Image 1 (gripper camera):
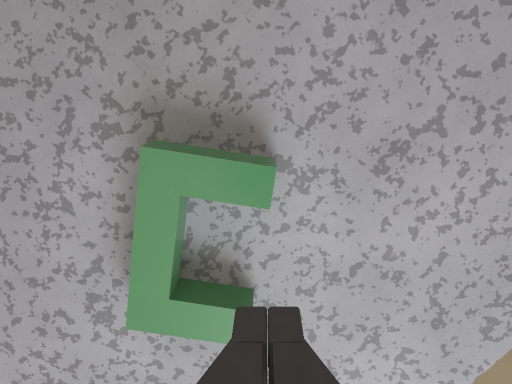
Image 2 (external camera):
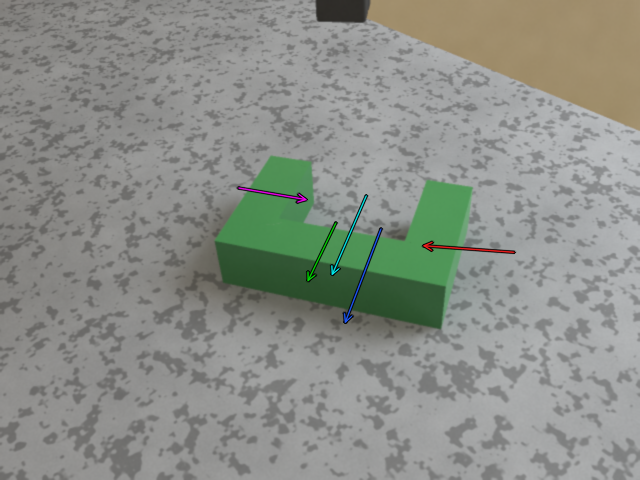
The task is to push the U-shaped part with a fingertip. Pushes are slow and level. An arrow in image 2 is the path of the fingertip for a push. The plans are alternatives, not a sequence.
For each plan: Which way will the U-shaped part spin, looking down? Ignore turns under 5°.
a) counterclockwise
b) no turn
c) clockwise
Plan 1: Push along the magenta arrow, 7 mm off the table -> c
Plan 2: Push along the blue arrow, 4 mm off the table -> c
